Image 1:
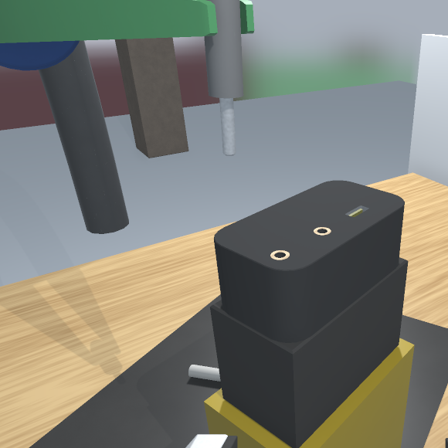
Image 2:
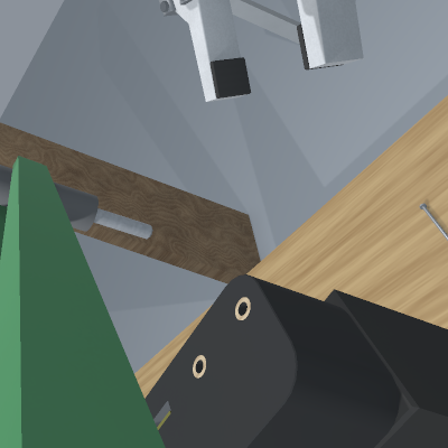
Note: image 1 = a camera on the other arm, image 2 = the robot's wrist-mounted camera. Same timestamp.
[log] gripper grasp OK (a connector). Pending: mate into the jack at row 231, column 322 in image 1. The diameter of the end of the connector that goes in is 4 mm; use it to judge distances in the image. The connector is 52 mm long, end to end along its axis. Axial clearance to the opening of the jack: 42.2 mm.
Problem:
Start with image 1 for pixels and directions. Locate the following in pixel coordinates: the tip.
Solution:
[229, 154]
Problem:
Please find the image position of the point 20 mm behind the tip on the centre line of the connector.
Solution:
[225, 87]
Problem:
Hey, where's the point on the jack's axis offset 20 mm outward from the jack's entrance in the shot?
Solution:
[322, 186]
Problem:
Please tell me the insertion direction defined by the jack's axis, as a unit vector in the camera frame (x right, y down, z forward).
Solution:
[-0.02, 0.87, 0.49]
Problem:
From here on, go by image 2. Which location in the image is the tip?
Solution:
[150, 232]
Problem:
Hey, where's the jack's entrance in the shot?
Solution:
[199, 366]
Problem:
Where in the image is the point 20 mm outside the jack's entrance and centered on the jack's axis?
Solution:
[144, 349]
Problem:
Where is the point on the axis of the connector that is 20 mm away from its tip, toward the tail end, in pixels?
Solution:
[83, 211]
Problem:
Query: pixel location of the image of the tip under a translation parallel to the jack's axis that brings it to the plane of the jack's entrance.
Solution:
[277, 277]
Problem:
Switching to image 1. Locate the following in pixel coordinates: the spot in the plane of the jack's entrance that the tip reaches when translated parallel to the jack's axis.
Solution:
[240, 269]
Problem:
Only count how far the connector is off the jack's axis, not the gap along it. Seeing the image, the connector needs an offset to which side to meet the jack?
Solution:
The right
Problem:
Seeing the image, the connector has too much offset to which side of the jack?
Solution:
The left
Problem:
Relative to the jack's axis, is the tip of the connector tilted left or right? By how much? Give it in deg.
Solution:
Left, 2°
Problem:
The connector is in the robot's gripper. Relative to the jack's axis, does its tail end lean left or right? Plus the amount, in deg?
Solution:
Right, 2°
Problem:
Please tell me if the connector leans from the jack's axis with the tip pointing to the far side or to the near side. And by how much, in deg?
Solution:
Near side, 1°
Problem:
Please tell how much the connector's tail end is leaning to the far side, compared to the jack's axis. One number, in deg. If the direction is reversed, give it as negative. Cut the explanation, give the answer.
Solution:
1
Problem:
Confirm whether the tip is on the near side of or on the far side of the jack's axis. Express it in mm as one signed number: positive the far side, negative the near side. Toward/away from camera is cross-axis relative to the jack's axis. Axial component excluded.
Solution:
-27.3
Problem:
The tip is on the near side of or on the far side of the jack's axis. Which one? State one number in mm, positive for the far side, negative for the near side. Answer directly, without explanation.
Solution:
-27.3
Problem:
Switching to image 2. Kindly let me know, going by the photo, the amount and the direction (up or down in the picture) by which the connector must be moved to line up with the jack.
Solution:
Down, 32.8 mm
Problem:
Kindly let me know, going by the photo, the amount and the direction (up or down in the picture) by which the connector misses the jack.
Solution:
Up, 32.8 mm
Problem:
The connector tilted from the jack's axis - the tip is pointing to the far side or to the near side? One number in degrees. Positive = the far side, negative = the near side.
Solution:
-2
